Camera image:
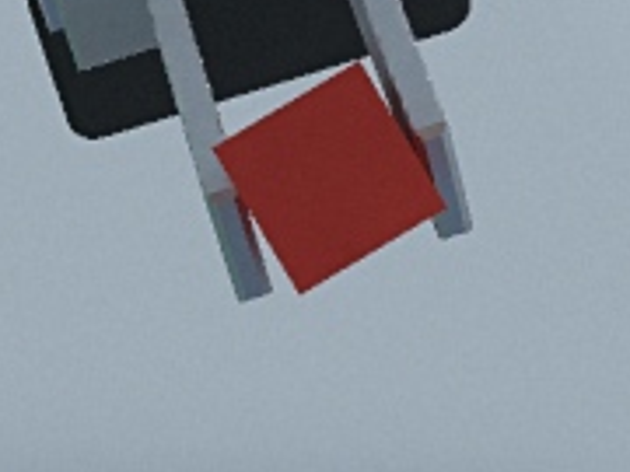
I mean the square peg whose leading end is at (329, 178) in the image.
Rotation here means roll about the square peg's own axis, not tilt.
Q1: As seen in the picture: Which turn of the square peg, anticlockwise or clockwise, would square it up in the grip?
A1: clockwise
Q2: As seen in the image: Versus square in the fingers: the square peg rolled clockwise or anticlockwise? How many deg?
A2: anticlockwise, 13 deg
